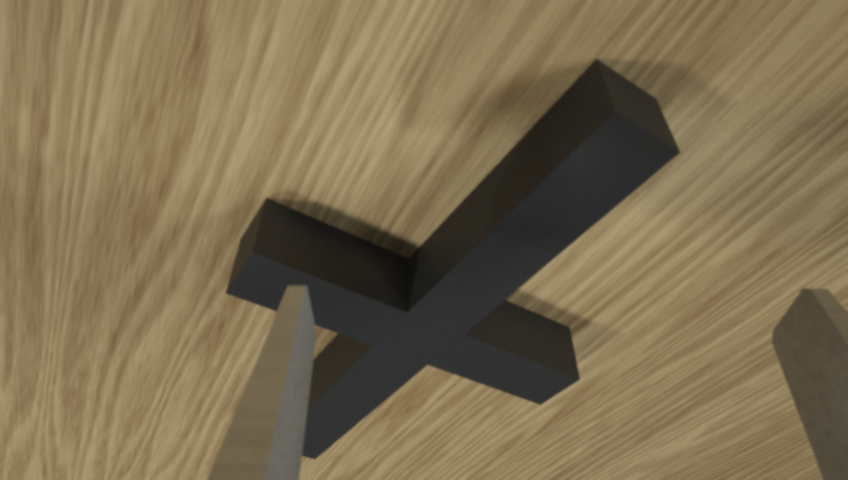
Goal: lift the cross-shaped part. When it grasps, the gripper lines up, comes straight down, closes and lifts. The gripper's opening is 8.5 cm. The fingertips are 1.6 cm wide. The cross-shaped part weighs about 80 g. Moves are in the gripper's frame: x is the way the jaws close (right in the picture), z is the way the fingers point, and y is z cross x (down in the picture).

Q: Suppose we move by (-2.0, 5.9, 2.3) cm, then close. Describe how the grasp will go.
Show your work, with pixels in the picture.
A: Open fingertips: (273, 373) and (587, 375)
Their height above the table: 2.8 cm
Way in: clear.
Between the pads: nothing. They close 0.9 cm short of it.
Answer: The fingers miss it, and close on air.

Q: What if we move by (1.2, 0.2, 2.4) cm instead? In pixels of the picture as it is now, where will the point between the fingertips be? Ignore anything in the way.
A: (590, 223)

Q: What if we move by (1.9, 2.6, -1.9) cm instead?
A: (644, 473)

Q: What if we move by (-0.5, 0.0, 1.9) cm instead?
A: (512, 233)
